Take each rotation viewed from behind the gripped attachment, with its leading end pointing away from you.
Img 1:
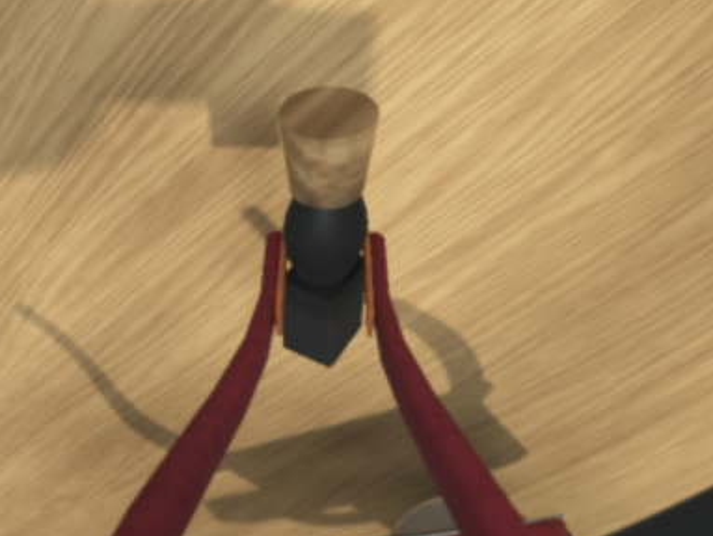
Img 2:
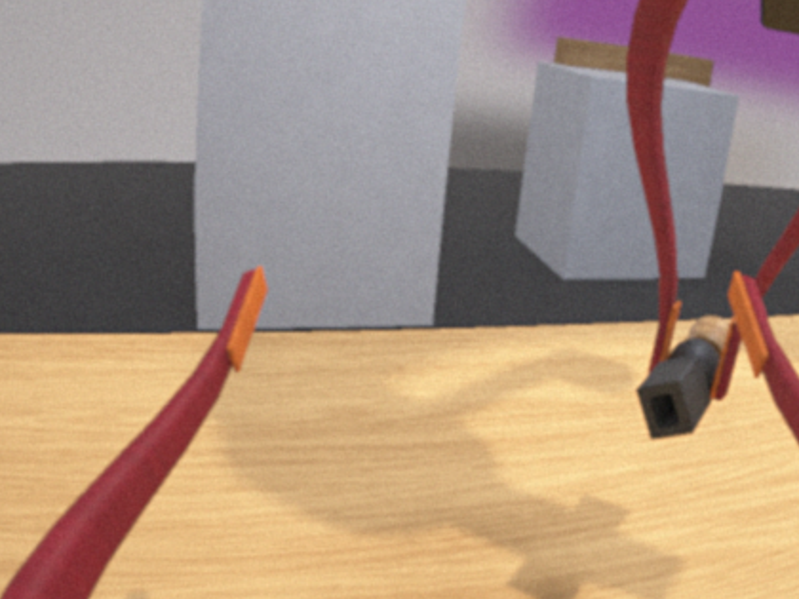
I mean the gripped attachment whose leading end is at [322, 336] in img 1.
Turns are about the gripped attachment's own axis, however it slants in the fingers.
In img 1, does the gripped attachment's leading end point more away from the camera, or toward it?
Away
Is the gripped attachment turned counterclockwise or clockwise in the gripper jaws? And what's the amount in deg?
29° clockwise
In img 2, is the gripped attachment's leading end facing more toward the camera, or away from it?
Toward
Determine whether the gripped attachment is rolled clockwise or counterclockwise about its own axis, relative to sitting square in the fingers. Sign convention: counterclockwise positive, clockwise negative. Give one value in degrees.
-29
